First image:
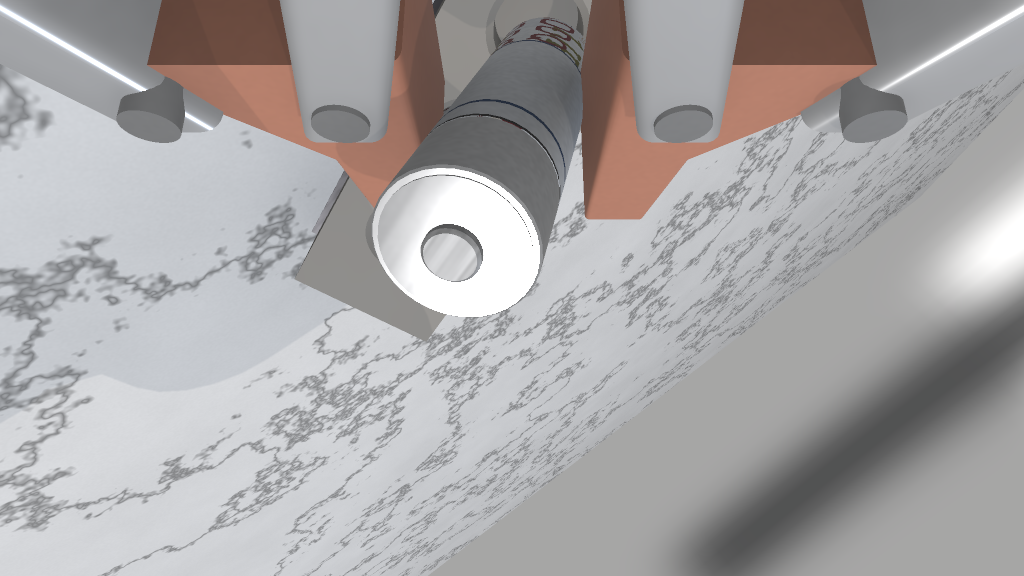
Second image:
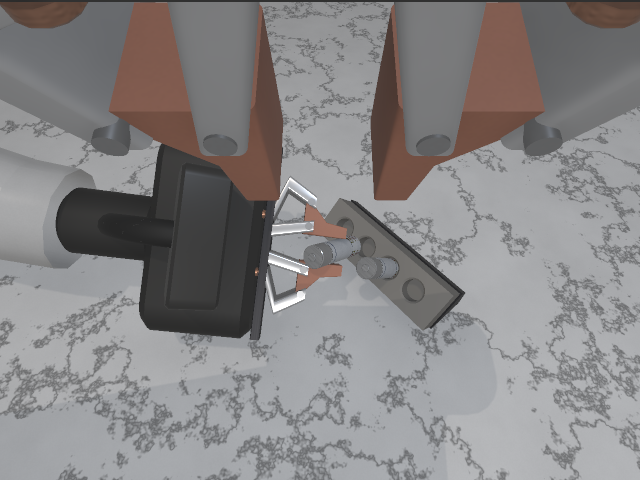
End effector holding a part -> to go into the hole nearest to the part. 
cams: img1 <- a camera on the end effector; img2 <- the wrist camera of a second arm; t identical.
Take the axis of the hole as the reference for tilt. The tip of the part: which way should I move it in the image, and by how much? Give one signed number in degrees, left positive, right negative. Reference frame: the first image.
11°
